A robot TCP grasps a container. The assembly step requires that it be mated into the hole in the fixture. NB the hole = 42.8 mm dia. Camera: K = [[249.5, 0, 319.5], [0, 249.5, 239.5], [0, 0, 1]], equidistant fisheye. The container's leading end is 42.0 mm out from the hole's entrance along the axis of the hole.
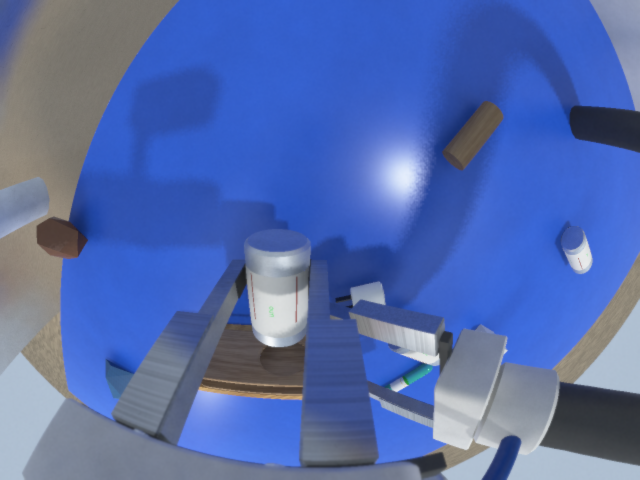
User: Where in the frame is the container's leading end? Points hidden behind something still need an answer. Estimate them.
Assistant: [279, 329]
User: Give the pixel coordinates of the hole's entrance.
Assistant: [284, 355]
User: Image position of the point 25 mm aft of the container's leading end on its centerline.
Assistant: [278, 302]
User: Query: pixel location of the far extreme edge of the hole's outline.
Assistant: [281, 339]
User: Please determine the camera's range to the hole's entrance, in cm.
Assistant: 22.4 cm
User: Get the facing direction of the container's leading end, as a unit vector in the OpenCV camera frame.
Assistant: [-0.06, 0.92, 0.38]
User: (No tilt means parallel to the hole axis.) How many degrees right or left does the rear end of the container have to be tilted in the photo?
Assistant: 3° left.
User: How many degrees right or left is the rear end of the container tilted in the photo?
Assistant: 3° right.
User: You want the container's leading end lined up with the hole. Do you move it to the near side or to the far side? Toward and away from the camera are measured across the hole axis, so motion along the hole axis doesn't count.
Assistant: far side
